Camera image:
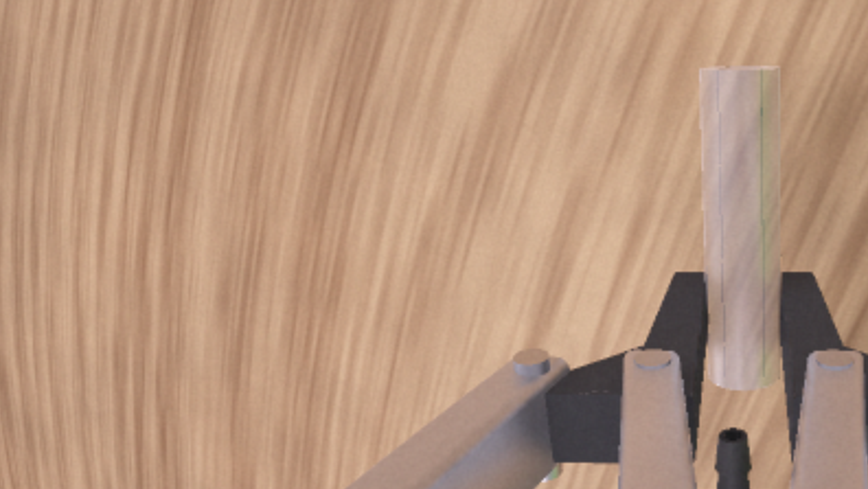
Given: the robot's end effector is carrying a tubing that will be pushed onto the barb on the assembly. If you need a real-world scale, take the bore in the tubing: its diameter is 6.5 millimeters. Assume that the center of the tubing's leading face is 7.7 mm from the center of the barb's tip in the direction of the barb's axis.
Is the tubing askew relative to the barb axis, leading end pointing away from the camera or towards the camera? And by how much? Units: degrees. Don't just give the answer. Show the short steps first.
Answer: If it were straight, the tubing would be seen about 62° from end-on
It's seen about 66° from end-on
Its rear end leans 66 - 62 = 4° away from the camera, so its leading end points towards the camera
So: towards, 4°
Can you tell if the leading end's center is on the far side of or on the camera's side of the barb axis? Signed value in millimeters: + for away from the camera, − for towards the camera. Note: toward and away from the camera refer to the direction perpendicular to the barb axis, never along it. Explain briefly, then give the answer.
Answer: Leading end at (744, 376), barb at (733, 435)
Gap along the axis ≈ 7.7 mm
Pushed straight on, it lands at (744, 416)
Its miss has a component of 18.9 px away from the camera
Scale that way ≈ 3.13 px/mm
Offset = 18.9 / 3.13 = 6.0 mm
So: 6.0
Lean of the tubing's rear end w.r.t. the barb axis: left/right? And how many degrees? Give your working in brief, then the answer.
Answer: Leading end at (744, 376)
30 mm back along its center line: (741, 195)
If it were straight, that would be at (745, 198)
The difference has a component of 3.9 px left
At about 6.63 px/mm, that's 3.9 / 6.63 = 0.6 mm
Its rear end leans asin(0.6 / 30) = 1° that way, so its leading end points right
So: left, 1°
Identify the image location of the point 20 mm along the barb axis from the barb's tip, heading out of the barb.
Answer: (732, 322)
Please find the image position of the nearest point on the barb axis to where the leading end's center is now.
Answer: (732, 394)
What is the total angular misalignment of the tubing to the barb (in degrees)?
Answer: 4°
